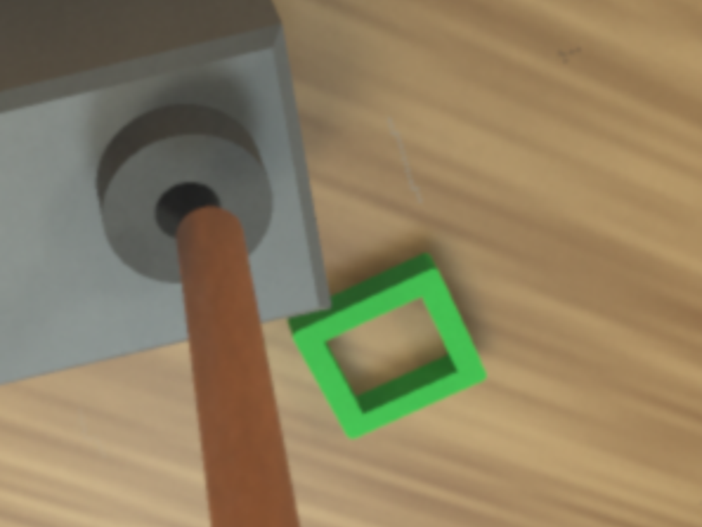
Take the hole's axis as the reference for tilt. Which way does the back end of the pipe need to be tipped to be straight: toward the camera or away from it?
The back end needs to be tipped away from the camera.

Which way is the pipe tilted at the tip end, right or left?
Right

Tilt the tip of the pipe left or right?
Left

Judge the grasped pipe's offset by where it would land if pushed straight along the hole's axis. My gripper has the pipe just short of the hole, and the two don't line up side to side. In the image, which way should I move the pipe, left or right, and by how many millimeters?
Left, 2 mm

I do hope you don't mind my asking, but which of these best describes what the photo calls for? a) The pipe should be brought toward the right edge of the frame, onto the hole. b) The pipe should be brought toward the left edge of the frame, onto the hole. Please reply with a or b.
b

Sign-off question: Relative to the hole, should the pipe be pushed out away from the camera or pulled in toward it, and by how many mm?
Out away from the camera, 2 mm

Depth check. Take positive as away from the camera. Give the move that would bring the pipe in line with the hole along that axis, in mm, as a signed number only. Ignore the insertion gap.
+2
